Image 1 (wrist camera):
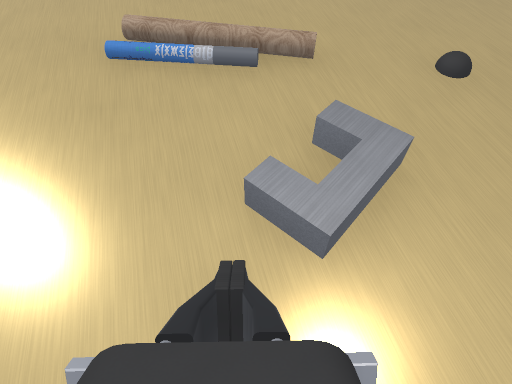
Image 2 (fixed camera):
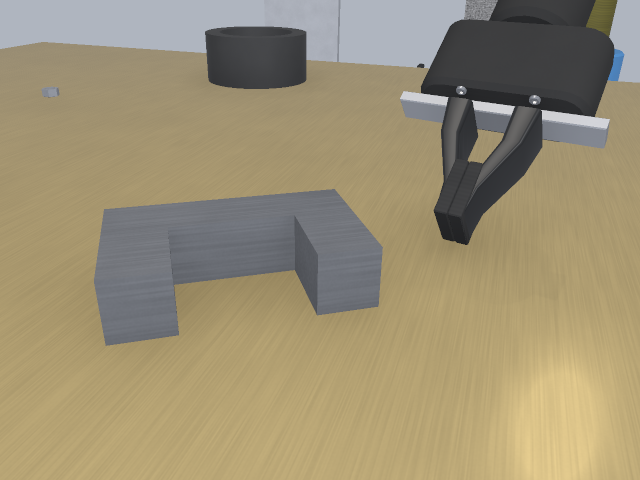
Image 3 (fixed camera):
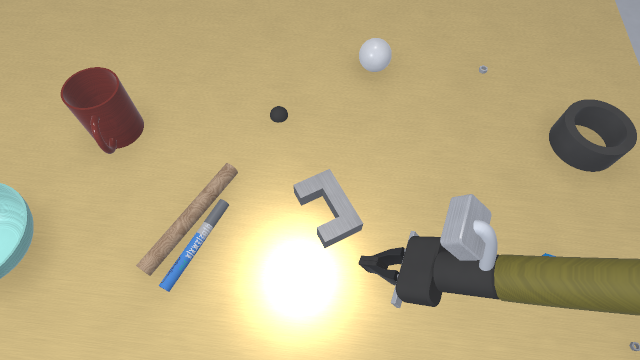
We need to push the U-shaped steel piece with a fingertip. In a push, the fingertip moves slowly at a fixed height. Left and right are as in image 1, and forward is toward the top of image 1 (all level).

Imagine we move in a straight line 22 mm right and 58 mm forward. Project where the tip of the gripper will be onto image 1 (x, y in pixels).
(273, 194)

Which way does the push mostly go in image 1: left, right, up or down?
up

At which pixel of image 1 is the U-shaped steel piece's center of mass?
(336, 174)

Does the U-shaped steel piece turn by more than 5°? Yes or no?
Yes

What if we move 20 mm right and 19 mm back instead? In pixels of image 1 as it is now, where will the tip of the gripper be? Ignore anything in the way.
(273, 323)

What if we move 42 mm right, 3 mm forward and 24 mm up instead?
(324, 255)

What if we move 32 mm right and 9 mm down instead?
(295, 291)

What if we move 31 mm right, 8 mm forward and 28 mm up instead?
(299, 242)
